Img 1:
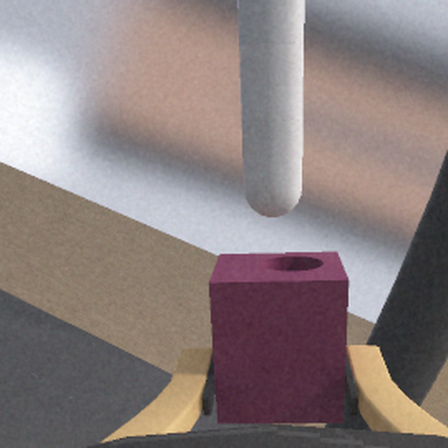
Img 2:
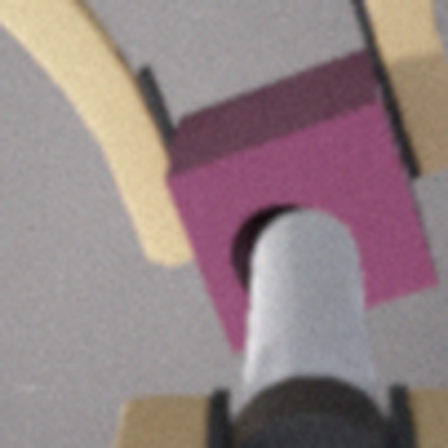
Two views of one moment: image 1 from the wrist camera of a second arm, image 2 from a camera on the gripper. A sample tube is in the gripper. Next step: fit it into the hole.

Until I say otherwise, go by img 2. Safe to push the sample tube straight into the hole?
No. Move the sample tube 2.7 mm left and 4.5 mm farther from the camera. Then push it straight in.
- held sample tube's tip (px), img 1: [273, 216]
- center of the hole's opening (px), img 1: [292, 263]
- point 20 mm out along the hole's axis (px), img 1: [292, 163]
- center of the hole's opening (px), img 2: [283, 255]
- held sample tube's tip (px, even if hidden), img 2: [306, 246]
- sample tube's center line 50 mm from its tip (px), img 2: [310, 434]
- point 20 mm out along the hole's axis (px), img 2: [282, 314]
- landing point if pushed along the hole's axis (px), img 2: [305, 218]
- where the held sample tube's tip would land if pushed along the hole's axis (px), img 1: [273, 267]
